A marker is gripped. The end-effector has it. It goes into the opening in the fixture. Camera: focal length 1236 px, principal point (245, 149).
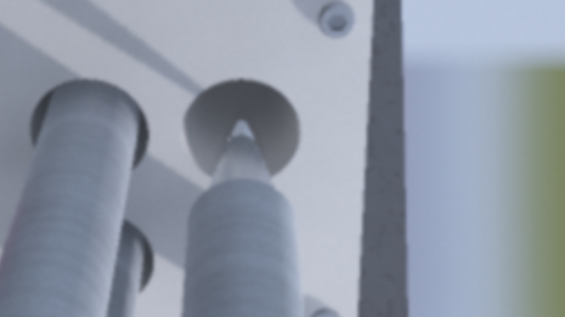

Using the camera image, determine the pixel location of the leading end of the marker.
(241, 124)
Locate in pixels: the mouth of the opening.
(241, 132)
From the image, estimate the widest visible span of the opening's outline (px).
119 px
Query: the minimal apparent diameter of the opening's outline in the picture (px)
106 px
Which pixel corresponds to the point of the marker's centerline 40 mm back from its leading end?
(242, 260)
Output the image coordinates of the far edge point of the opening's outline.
(240, 184)
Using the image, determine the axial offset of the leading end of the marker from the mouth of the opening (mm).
1 mm
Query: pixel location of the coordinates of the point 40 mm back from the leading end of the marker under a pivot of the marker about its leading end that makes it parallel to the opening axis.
(240, 260)
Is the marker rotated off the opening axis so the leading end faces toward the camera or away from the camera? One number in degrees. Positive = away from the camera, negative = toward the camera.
0
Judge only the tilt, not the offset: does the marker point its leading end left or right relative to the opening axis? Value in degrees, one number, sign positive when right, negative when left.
0
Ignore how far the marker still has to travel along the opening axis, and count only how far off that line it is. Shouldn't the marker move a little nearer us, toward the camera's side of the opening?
No
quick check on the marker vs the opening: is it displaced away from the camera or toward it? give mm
toward the camera, 2 mm
